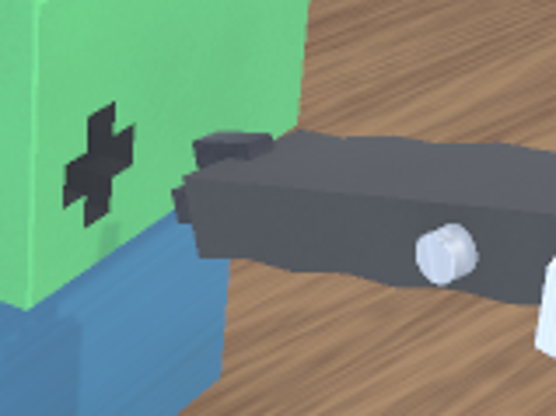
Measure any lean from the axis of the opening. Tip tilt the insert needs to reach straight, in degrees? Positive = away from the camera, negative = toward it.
-25°

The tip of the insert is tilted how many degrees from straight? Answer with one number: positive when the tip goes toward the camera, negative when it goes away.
-25°

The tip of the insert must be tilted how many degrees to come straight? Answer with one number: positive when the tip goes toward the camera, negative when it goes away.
+25°

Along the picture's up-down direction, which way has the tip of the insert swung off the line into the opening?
Downward

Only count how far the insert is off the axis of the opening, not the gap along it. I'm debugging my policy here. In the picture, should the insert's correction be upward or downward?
Downward

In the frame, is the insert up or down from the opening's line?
It's up from the line in the frame.

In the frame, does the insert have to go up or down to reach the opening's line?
It has to go down in the frame.
